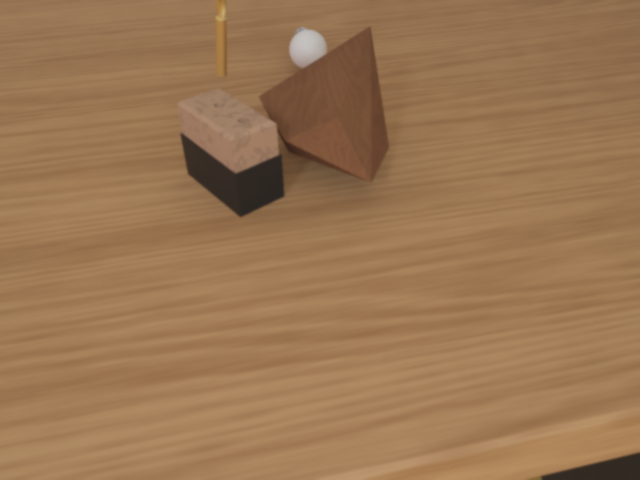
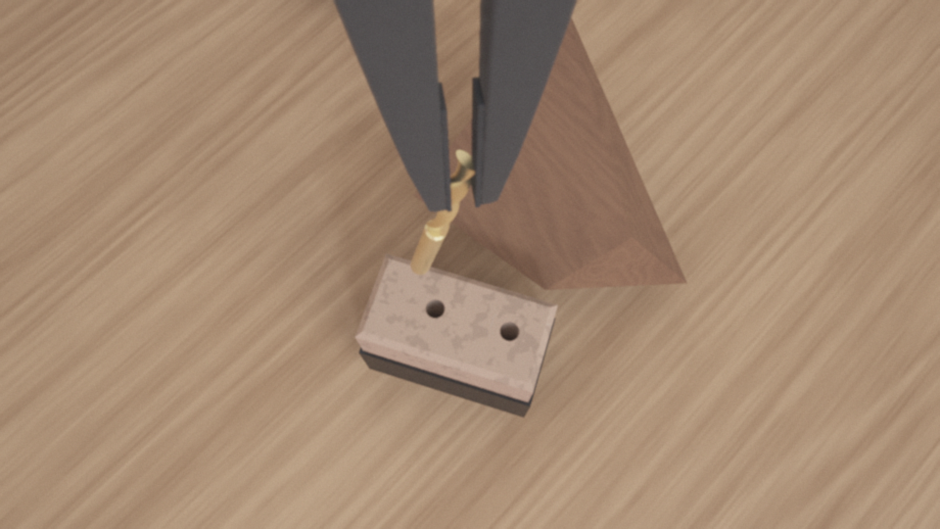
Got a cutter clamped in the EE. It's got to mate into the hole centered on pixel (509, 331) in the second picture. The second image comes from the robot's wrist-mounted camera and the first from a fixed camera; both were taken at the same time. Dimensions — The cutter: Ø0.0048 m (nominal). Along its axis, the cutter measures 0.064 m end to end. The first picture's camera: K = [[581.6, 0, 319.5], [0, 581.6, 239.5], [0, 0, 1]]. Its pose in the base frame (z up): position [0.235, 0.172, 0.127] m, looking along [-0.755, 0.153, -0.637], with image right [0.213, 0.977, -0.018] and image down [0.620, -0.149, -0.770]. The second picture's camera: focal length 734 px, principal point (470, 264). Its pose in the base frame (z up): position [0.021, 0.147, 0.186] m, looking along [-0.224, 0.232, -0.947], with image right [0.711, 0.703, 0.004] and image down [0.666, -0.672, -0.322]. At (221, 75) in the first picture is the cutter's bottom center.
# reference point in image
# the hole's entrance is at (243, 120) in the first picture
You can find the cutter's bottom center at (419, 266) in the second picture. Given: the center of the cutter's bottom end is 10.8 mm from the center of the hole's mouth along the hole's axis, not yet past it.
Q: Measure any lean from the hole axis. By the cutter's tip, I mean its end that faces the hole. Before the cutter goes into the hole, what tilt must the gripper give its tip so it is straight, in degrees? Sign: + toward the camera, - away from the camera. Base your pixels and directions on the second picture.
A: +3°
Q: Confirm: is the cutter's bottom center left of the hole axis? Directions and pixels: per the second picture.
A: yes
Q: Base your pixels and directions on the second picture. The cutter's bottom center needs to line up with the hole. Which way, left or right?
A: right
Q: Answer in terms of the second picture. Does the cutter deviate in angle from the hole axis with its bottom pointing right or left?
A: left
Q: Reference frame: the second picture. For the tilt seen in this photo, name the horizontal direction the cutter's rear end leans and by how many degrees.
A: Right, 10°
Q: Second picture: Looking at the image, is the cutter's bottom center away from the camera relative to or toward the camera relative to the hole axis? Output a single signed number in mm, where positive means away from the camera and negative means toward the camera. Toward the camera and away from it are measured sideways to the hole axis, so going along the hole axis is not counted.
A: 14.1
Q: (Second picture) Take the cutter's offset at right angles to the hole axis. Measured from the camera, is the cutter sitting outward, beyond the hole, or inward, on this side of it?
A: Outward
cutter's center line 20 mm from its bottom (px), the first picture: (221, 35)
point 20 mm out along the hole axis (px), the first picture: (238, 77)
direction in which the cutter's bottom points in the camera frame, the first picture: [-0.11, 0.67, 0.73]
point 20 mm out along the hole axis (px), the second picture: (514, 310)
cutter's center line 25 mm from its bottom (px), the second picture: (434, 234)
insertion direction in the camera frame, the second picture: [0.00, 0.32, 0.95]
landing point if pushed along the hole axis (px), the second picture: (422, 279)
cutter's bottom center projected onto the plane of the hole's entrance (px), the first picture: (224, 96)
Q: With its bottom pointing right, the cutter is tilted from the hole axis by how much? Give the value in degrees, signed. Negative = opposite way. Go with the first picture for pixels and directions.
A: -6
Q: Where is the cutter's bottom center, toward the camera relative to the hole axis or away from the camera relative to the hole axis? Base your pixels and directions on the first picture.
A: away
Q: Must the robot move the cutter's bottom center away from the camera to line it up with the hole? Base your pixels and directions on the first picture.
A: no
